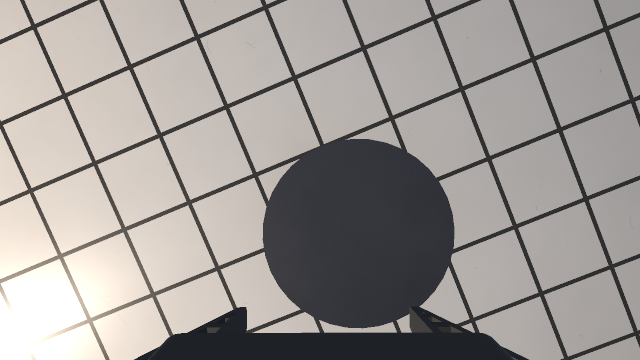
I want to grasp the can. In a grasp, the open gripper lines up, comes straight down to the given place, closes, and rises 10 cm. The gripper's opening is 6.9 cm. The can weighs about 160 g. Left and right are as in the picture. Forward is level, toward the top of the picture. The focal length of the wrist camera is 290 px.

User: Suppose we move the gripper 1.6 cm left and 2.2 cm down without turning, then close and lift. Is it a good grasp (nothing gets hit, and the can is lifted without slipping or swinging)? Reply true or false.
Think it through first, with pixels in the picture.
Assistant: Open fingertips: (227, 294) and (364, 294)
Their height above the table: 2.0 cm
Way in: a finger hits the can at (377, 317).
Answer: false
